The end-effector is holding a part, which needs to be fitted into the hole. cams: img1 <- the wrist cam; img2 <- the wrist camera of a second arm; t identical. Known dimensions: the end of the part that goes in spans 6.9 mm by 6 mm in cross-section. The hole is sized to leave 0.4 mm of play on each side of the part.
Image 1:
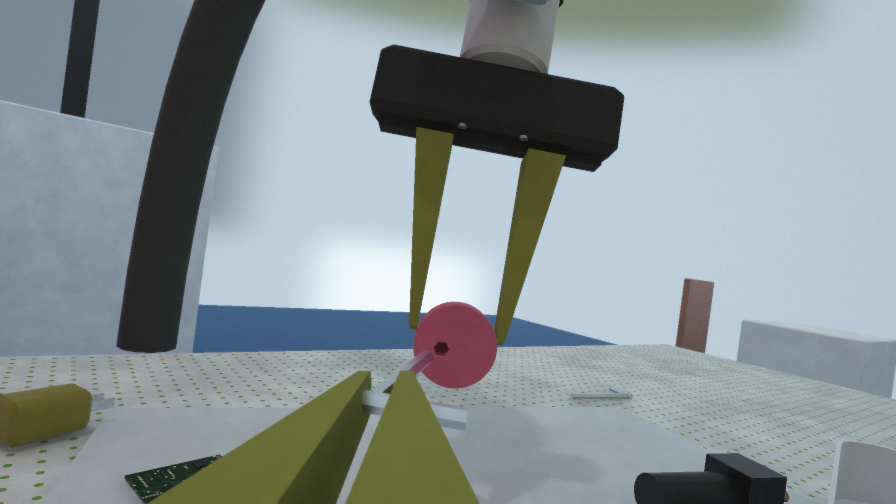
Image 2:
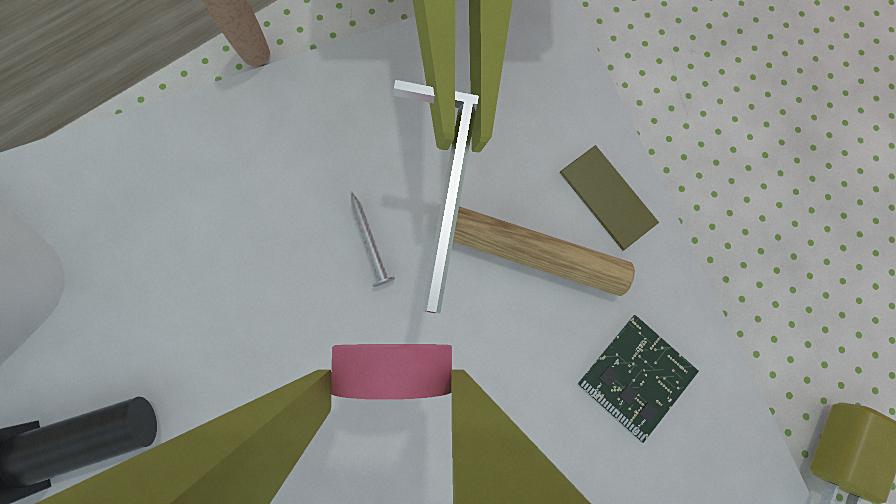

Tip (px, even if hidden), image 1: (426, 357)
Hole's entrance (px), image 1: (441, 349)
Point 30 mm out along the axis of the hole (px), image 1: (441, 362)
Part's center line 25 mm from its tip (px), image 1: (415, 366)
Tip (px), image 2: (431, 312)
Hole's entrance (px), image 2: (412, 345)
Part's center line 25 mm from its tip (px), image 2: (442, 246)
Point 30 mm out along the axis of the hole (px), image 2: (412, 262)
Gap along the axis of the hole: 11.7 mm
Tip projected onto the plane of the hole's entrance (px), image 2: (430, 344)
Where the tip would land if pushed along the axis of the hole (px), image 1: (427, 352)
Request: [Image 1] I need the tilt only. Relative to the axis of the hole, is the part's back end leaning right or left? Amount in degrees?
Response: 10 deg left
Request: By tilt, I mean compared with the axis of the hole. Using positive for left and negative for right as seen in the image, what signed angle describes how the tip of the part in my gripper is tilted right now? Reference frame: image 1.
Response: -10°
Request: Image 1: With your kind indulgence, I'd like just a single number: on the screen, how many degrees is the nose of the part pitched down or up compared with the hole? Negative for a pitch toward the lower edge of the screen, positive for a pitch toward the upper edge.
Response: -2°
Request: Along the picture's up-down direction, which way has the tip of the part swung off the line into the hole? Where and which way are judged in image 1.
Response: Downward
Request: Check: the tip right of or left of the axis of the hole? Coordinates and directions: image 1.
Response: Left
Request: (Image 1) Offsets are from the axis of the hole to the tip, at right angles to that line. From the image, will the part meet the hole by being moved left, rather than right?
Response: No
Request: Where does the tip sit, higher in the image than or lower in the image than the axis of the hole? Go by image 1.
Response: Lower
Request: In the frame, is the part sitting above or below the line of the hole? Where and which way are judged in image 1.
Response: Below
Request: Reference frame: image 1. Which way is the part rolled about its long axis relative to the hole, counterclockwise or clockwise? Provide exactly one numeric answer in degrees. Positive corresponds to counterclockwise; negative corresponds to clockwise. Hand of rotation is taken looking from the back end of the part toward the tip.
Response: 3
